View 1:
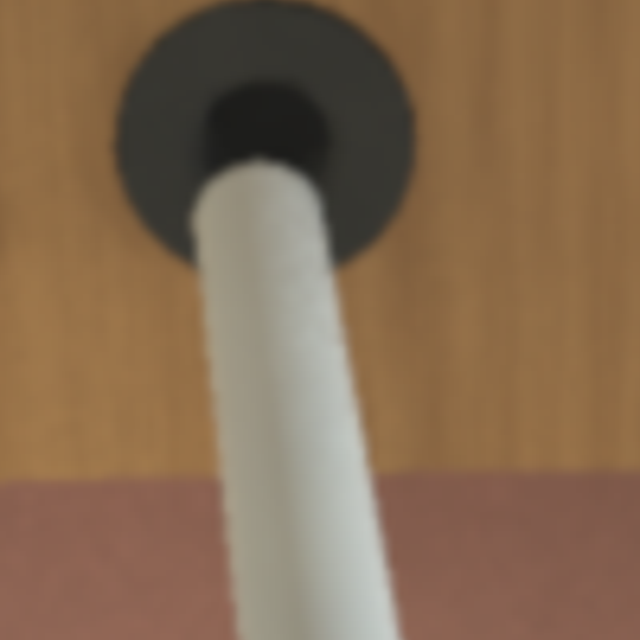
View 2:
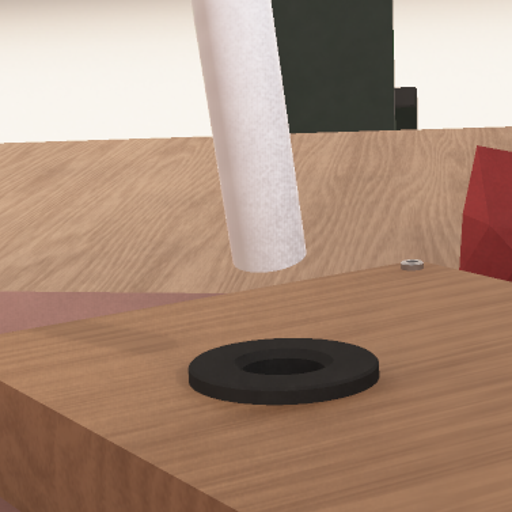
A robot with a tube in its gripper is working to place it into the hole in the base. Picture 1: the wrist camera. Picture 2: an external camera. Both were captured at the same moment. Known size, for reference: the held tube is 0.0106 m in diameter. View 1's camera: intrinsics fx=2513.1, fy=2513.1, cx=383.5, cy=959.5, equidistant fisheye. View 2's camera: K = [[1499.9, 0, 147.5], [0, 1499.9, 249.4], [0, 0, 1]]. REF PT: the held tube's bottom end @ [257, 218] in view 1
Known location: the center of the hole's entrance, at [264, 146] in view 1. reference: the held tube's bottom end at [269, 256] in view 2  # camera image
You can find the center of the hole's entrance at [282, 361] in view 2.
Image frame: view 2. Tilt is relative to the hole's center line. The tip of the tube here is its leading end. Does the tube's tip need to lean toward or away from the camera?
It needs to lean toward the camera.
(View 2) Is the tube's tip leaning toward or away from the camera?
It's leaning away from the camera.
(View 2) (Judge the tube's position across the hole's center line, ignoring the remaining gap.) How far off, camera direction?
1.2 mm too close to the camera.
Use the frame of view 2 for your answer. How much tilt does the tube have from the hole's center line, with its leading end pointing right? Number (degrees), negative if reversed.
+6
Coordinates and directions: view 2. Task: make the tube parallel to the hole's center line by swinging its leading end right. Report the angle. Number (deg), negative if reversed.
-6
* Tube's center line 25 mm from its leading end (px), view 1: [280, 374]
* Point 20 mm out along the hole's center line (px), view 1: [250, 213]
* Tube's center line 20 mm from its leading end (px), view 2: [249, 124]
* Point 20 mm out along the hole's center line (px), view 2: [277, 225]
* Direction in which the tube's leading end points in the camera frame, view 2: [0.17, 0.91, 0.38]
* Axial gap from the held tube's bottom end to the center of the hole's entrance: 15.8 mm
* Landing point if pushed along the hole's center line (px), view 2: [273, 363]
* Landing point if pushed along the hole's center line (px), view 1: [268, 165]
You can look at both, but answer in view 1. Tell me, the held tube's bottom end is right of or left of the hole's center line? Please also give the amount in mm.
Right, 0.7 mm
